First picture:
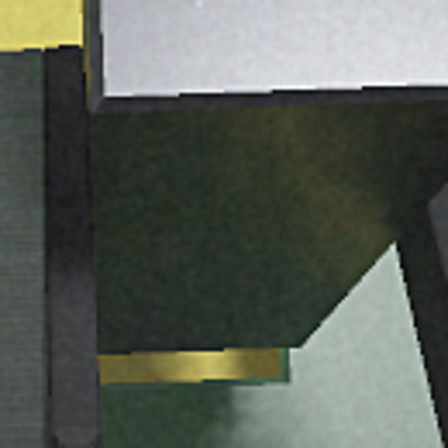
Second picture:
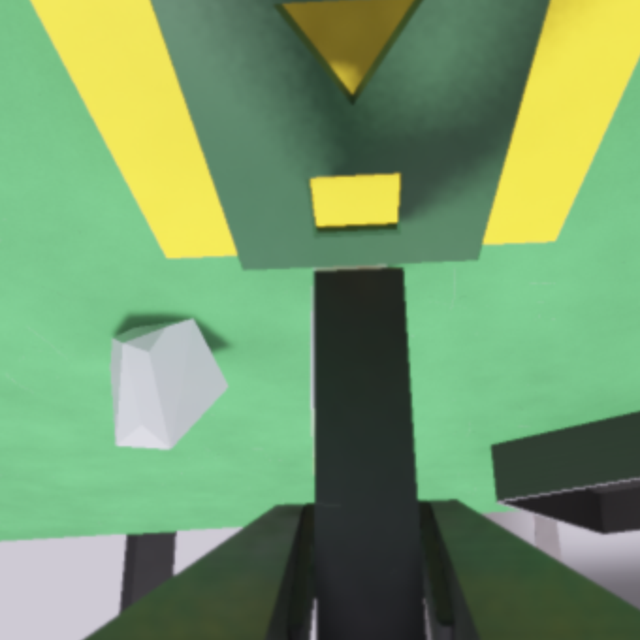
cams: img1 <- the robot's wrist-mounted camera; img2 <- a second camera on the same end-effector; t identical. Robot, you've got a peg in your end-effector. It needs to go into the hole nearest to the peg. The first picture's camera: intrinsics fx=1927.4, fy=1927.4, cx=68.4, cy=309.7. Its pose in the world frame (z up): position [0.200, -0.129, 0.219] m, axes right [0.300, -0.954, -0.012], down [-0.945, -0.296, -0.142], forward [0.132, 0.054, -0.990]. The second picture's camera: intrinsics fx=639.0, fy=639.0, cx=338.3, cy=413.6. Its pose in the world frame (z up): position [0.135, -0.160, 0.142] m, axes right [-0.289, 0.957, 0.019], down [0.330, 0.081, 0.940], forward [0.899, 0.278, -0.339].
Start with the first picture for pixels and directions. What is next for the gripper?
It's lined up and straight, so push it straight in.
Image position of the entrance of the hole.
x=180, y=283
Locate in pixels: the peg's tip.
x=191, y=249
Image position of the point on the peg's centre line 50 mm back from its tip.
x=248, y=57
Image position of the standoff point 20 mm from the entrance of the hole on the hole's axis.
x=193, y=237
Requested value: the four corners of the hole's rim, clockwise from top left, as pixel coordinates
x=79, y=191, x=272, y=184, x=282, y=376, x=86, y=383
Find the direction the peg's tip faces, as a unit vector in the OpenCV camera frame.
[0.01, 0.14, 0.99]
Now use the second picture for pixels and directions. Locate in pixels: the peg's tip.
x=359, y=290
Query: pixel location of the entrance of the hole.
x=356, y=208
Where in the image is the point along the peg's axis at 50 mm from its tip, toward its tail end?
x=369, y=593
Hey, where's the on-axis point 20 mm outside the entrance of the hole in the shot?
x=359, y=305
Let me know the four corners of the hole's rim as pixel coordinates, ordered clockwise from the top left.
x=309, y=181, x=400, y=176, x=397, y=232, x=317, y=235
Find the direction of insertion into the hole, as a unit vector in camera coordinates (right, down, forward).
[-0.02, -0.94, 0.34]
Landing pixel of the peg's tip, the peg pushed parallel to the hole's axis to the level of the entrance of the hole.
x=356, y=207
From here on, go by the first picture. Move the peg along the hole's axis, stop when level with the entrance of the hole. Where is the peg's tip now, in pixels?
x=180, y=287
